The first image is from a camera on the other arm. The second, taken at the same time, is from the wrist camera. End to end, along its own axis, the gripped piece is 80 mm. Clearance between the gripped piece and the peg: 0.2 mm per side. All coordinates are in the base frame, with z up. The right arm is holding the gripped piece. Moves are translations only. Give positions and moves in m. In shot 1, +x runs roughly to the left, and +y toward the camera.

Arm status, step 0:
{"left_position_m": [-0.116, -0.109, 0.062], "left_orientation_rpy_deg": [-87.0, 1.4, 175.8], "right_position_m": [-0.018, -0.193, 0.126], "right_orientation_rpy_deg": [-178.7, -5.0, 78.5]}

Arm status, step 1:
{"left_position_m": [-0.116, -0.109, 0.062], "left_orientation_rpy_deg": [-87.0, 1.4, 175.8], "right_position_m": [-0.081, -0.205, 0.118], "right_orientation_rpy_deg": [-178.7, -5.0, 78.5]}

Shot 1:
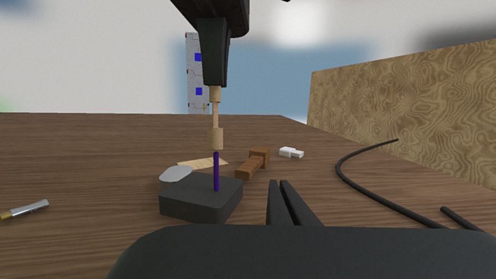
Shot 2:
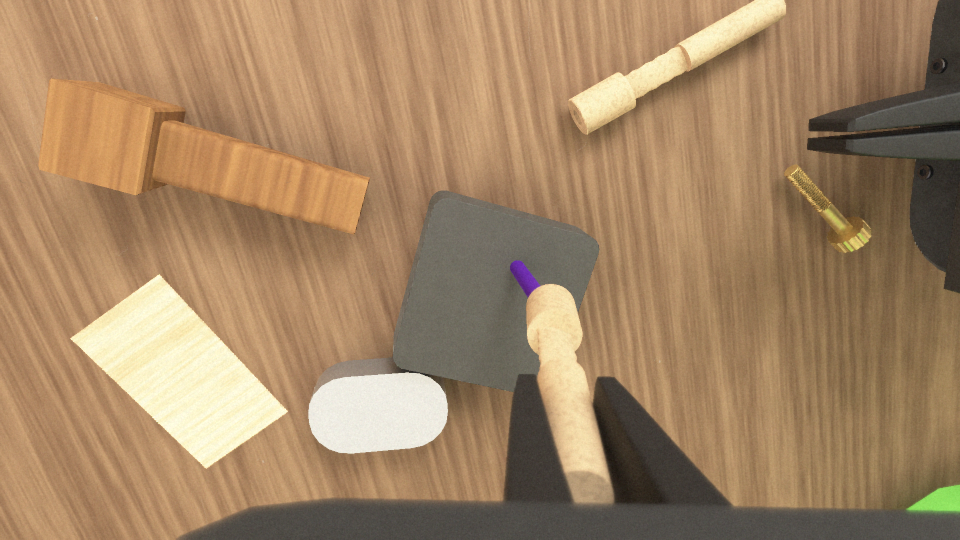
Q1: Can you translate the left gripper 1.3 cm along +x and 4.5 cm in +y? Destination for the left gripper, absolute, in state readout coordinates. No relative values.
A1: [-0.103, -0.064, 0.062]
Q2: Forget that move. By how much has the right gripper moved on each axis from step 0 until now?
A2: [-0.063, -0.012, -0.008]
